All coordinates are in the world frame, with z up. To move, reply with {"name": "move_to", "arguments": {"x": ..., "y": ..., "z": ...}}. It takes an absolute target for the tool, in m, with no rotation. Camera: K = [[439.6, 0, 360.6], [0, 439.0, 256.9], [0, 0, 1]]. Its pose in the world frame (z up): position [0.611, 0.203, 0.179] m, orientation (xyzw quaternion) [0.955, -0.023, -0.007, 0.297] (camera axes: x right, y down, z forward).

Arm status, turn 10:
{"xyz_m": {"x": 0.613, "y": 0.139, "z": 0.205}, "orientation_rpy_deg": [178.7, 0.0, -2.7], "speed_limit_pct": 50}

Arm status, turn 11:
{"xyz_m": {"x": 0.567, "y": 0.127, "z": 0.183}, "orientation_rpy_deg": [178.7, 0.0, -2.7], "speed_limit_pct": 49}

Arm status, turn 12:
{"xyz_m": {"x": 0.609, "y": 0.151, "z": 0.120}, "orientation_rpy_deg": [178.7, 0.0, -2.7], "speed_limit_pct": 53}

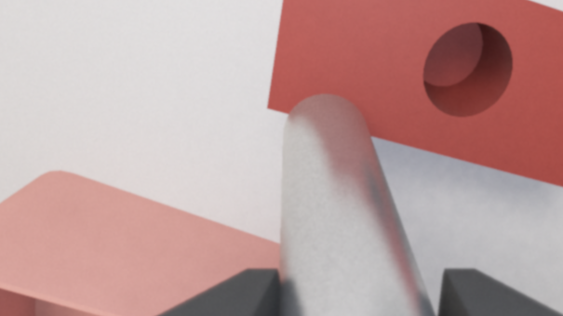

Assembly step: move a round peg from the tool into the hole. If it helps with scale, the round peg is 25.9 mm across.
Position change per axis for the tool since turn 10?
{"x": -0.004, "y": 0.012, "z": -0.085}
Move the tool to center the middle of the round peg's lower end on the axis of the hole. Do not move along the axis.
{"name": "move_to", "arguments": {"x": 0.652, "y": 0.166, "z": 0.120}}
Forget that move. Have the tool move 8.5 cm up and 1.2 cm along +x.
{"name": "move_to", "arguments": {"x": 0.621, "y": 0.151, "z": 0.205}}
